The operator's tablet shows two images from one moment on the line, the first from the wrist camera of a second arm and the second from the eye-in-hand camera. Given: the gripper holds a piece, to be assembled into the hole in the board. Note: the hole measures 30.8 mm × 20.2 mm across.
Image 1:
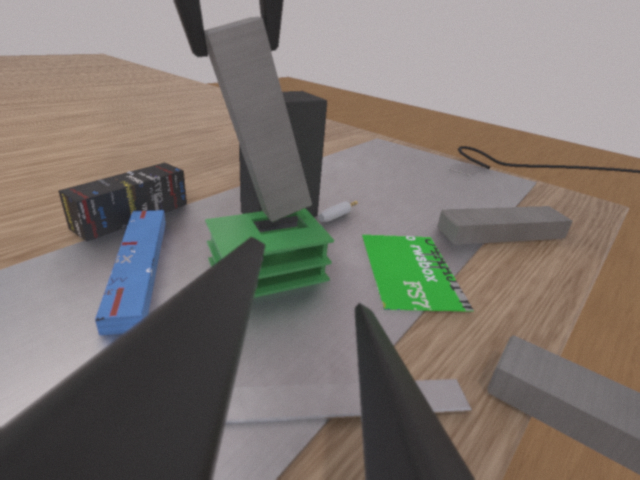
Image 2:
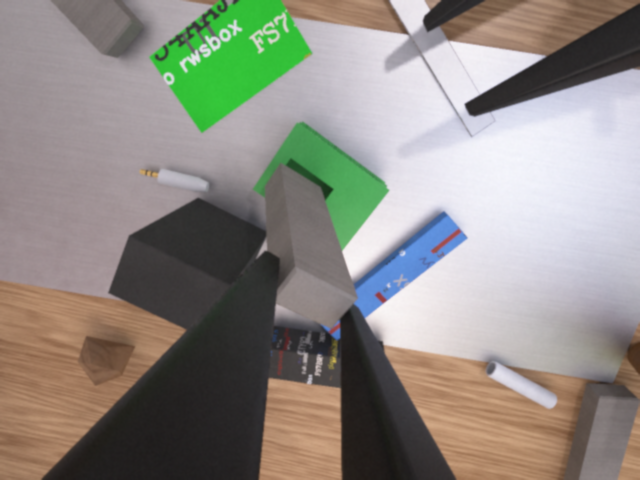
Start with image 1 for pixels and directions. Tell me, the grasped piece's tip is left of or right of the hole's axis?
right
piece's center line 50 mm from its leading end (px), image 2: [300, 227]

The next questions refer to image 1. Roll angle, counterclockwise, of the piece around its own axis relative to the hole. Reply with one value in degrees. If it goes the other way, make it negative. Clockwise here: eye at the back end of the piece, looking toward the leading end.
0
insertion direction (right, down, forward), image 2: [0.07, -0.29, 0.95]
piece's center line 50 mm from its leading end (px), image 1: [263, 132]
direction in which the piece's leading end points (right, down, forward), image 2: [-0.13, -0.50, 0.86]

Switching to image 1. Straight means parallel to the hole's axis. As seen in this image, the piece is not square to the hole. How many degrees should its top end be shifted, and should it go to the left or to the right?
17 degrees, to the right

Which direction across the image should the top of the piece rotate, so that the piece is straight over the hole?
Right
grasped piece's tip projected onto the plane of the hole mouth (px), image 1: [287, 221]
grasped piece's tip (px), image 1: [287, 209]
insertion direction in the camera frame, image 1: [-0.08, 0.86, 0.50]
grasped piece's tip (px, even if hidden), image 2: [292, 185]

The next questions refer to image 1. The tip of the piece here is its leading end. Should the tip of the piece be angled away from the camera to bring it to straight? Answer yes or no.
no

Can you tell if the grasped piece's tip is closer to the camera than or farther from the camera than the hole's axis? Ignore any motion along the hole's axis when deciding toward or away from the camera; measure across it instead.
farther
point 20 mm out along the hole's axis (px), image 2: [298, 193]
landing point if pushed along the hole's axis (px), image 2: [294, 183]
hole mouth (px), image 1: [279, 223]
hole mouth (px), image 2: [302, 187]

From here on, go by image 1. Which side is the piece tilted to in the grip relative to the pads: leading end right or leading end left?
right
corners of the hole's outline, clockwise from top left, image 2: [290, 157], [333, 189], [314, 216], [271, 186]
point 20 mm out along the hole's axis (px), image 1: [280, 193]
